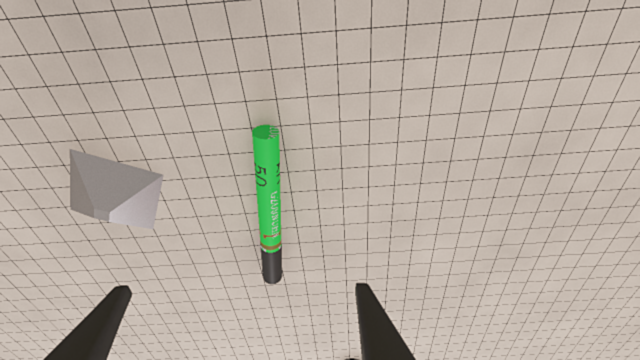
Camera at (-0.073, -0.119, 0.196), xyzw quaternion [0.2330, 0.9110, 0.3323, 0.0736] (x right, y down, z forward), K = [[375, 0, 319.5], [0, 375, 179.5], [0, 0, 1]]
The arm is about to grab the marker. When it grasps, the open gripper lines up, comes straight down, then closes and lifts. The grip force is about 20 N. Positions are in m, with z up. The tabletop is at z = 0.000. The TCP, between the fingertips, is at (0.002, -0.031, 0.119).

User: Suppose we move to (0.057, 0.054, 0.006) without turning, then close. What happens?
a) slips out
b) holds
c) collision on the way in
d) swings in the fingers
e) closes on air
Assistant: b
